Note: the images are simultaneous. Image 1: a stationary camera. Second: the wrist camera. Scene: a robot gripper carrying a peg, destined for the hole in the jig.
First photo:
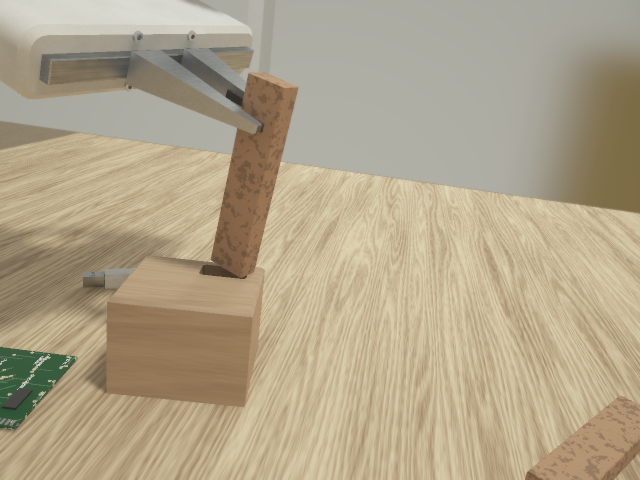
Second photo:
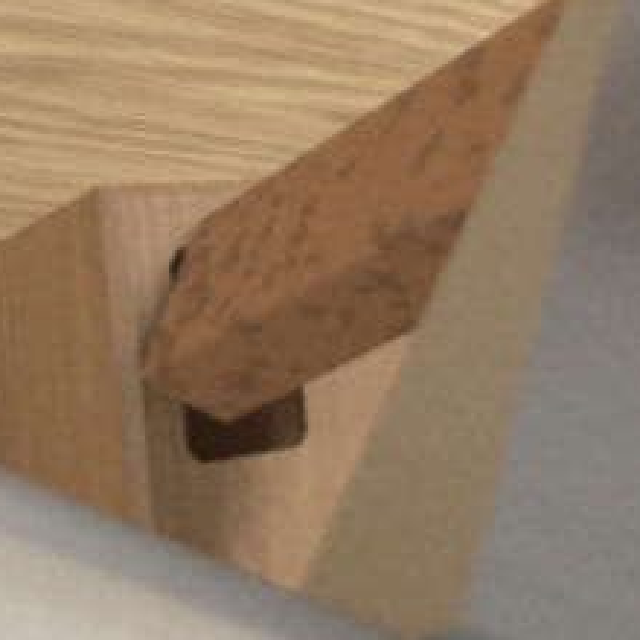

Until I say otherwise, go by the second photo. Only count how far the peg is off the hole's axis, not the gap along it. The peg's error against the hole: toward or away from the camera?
Toward

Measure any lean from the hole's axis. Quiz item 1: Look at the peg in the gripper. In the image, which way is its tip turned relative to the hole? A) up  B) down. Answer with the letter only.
B

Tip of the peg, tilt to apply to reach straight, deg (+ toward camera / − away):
-10°

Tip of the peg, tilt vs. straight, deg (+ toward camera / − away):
10°

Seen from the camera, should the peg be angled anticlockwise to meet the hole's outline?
Yes

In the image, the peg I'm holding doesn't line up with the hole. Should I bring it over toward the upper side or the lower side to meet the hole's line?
lower

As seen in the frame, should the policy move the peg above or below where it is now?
Below

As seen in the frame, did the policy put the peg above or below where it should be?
Above
